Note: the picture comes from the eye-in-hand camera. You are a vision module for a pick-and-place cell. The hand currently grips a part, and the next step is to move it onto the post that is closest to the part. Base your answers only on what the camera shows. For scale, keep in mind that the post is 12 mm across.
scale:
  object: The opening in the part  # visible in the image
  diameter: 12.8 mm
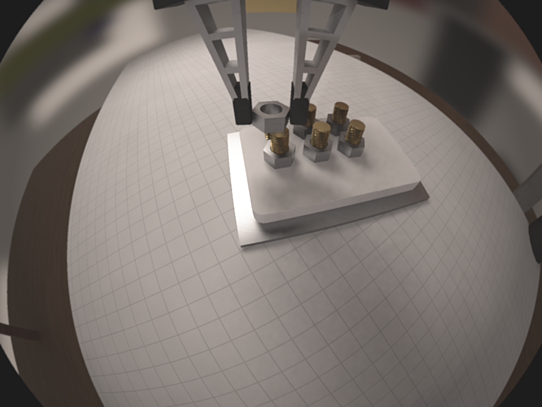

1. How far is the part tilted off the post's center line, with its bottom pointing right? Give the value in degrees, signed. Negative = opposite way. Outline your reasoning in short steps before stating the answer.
Bottom at (270, 123)
10 mm back along its center line: (271, 109)
If it were straight, that would be at (270, 109)
The difference has a component of 1.2 px right
At about 1.8 px/mm, that's 1.2 / 1.8 = 0.7 mm
Its top leans asin(0.7 / 10) = 4° that way, so its bottom points left
=> -4
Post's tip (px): (279, 130)
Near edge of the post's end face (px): (280, 136)
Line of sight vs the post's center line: 52°
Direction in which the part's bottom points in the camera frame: [-0.04, 0.53, 0.85]
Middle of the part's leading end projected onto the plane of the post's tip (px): (270, 130)
